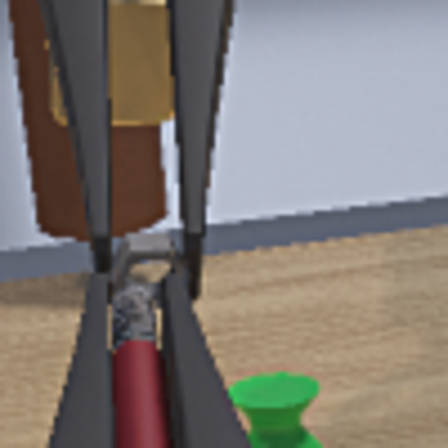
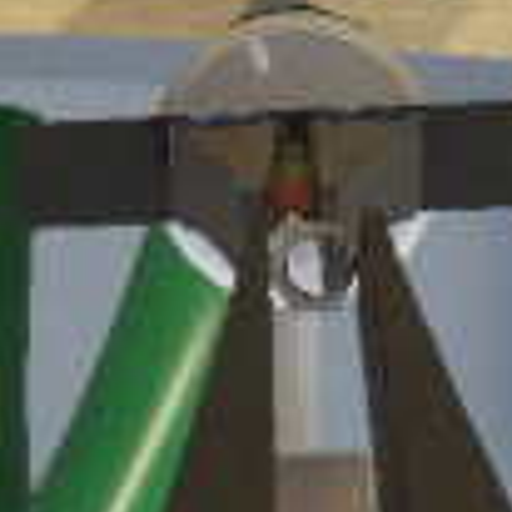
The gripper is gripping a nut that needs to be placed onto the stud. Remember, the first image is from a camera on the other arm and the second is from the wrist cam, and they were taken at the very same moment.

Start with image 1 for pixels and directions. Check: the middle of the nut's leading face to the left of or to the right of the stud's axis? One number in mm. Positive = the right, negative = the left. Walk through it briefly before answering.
Leading end at (151, 281), stud at (132, 305)
Gap along the axis ≈ 3.9 mm
Pushed straight on, it lands at (152, 296)
Its miss has a component of 20.8 px to the right
Scale that way ≈ 7.47 px/mm
Offset = 20.8 / 7.47 = 2.8 mm
Answer: 2.8
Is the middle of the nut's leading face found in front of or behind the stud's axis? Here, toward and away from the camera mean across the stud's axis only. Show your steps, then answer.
Leading end at (151, 281), stud at (132, 305)
Gap along the axis ≈ 3.9 mm
Pushed straight on, it lands at (152, 296)
Its miss has a component of 7.7 px toward the viewer
Scale that way ≈ 6.36 px/mm
Offset = 7.7 / 6.36 = 1.2 mm
Answer: in front
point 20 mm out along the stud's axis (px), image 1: (127, 235)
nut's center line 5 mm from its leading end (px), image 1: (146, 263)
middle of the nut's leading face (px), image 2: (315, 263)
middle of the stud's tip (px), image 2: (293, 247)
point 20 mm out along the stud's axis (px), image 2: (292, 276)
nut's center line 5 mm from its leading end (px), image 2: (312, 271)
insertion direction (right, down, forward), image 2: [0.03, -0.13, 0.99]
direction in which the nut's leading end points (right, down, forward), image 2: [0.13, -0.14, 0.98]
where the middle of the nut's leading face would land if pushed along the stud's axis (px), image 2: (315, 258)
